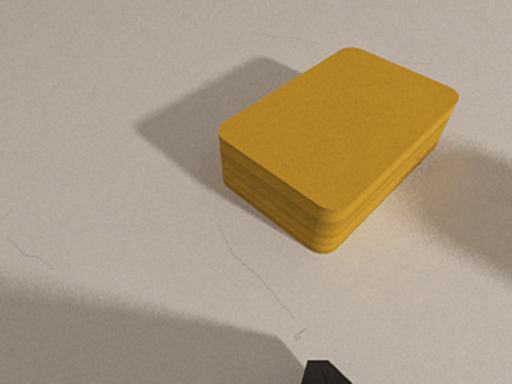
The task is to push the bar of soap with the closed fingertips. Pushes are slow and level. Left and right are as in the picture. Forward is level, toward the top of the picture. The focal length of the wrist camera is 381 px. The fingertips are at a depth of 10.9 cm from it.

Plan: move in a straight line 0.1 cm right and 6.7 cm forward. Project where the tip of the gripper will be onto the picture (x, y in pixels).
[300, 192]

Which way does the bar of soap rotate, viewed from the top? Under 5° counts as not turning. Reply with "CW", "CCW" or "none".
CW

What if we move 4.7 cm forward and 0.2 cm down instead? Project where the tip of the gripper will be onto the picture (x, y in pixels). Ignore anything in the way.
[302, 237]

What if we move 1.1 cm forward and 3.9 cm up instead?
[332, 267]
